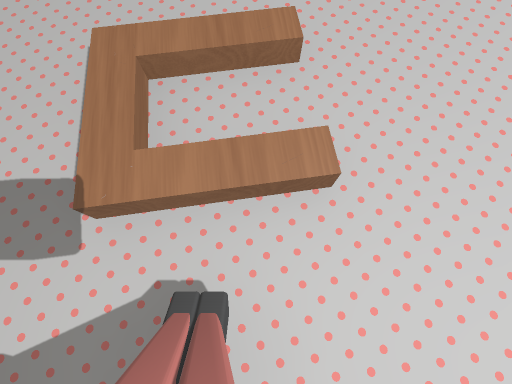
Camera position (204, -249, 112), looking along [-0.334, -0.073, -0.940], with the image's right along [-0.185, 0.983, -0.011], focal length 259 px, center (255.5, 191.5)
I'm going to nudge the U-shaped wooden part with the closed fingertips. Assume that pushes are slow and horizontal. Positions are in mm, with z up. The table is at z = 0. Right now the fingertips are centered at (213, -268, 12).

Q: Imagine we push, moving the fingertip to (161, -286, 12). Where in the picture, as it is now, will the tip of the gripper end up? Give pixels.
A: (191, 164)

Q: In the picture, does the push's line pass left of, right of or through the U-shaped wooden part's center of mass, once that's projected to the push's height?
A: Through it

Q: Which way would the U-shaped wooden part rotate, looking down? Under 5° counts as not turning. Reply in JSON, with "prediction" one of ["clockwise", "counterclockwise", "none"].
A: {"prediction": "none"}

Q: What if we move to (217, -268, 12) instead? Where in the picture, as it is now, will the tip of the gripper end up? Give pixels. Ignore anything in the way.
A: (199, 311)

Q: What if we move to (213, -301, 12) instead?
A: (113, 284)

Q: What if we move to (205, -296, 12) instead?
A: (135, 264)

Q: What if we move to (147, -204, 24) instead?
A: (401, 152)

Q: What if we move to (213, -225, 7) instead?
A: (319, 325)

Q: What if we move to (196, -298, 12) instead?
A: (137, 239)
